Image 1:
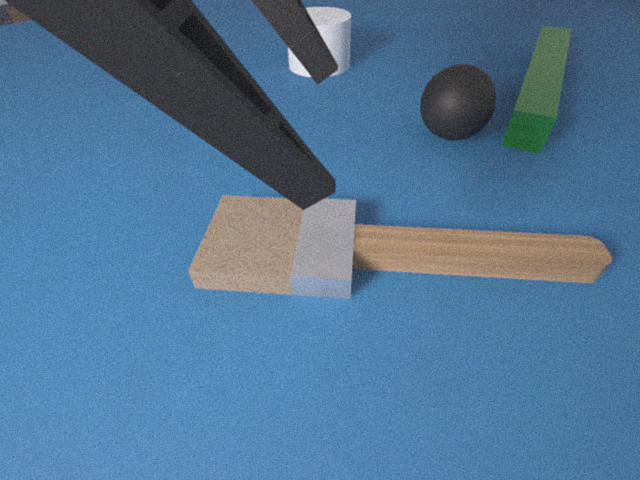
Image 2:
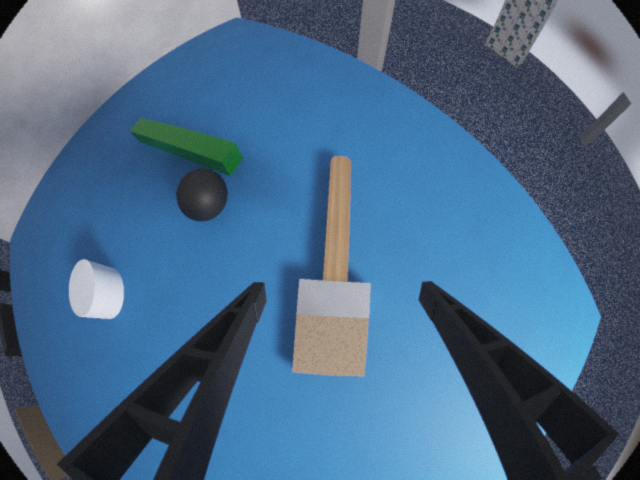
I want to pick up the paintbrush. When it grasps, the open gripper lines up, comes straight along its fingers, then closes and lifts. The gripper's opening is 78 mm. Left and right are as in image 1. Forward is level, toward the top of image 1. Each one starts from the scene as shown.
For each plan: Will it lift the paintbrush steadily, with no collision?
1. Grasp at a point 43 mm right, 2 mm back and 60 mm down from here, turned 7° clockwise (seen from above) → Yes
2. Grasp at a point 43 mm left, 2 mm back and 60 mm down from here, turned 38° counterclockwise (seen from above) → No
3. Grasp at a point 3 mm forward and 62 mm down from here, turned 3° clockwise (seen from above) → Yes
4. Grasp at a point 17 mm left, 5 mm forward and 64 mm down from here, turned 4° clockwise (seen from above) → Yes
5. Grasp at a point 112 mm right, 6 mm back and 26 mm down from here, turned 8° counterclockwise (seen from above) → No
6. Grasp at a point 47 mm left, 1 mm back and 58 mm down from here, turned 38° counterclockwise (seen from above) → No
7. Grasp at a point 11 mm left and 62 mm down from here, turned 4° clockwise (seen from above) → Yes
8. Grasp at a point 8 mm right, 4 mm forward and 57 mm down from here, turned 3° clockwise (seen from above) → Yes
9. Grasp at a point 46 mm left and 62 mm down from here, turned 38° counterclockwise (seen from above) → No
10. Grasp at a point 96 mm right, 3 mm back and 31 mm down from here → No
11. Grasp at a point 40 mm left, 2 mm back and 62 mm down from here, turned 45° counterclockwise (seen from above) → No
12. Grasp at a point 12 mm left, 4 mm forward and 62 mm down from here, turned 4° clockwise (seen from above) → Yes
